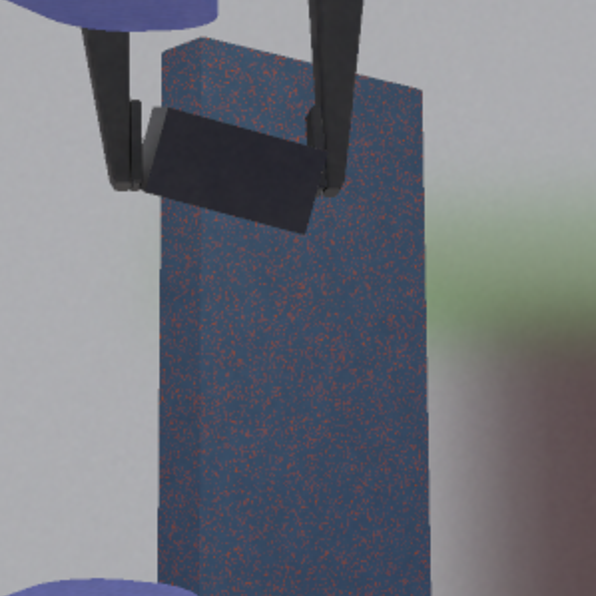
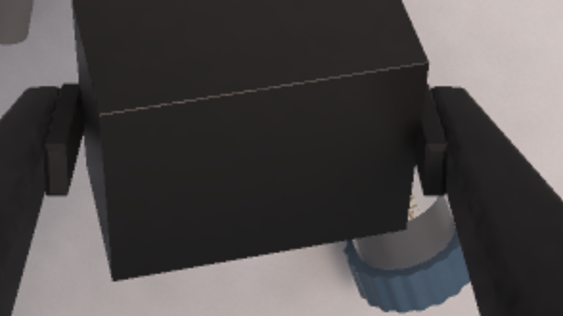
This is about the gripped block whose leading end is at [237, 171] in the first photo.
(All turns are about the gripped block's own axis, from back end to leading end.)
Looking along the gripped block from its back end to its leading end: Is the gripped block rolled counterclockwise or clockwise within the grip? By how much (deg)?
13 deg counterclockwise
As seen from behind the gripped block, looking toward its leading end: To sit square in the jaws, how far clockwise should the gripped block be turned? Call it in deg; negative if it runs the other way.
13
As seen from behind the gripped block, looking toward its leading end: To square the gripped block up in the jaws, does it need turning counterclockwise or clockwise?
clockwise
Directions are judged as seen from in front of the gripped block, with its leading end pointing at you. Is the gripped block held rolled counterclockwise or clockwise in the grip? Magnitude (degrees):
13 deg clockwise
